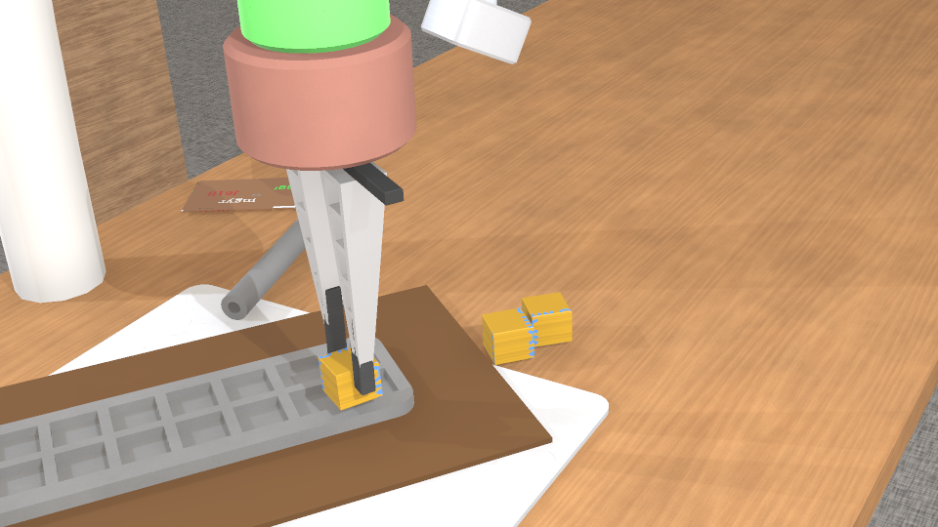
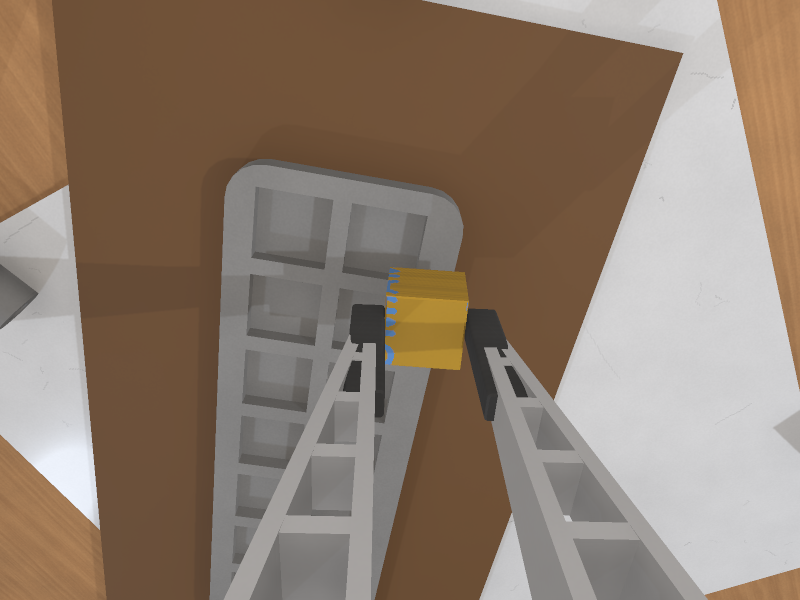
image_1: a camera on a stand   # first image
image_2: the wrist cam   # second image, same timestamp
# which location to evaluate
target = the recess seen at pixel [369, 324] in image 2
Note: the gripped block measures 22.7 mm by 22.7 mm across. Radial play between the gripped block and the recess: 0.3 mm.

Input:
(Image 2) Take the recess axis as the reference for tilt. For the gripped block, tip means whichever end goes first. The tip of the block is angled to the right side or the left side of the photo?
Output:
It is angled to the right side.
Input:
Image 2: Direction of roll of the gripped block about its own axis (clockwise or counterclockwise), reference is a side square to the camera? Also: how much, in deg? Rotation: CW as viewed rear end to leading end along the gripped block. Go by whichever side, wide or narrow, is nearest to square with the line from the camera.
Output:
3.8° clockwise
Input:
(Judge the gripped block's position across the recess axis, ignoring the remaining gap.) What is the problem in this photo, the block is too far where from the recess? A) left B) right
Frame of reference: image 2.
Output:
B
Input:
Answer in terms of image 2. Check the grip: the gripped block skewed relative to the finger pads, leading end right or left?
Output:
Right
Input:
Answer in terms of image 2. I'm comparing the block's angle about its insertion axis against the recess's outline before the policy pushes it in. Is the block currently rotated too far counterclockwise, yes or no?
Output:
Yes.
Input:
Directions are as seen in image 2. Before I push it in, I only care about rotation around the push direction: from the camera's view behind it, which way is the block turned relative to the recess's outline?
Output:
Counterclockwise
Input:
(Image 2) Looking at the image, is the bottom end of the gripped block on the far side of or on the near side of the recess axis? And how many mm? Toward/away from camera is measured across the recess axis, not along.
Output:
12.8 mm to the near side
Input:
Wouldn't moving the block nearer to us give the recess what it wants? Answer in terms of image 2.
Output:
No
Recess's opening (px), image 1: (316, 398)
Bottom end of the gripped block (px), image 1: (352, 393)
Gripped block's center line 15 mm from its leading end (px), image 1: (349, 367)
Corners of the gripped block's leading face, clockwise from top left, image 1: (324, 391), (363, 377), (381, 396), (341, 410)
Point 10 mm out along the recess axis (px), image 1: (313, 382)
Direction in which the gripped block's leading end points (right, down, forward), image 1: [0.07, 0.90, 0.44]
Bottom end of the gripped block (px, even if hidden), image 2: (424, 301)
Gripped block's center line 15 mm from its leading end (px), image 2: (424, 325)
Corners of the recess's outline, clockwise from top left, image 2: (339, 288), (410, 299), (398, 358), (331, 348)
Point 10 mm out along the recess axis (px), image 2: (368, 339)
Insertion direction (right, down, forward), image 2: [0.00, -0.45, 0.89]
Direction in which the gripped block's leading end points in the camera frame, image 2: [0.04, -0.46, 0.89]
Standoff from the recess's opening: 7.8 mm
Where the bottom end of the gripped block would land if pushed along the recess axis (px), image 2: (423, 290)
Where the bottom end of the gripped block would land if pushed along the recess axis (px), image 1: (354, 406)
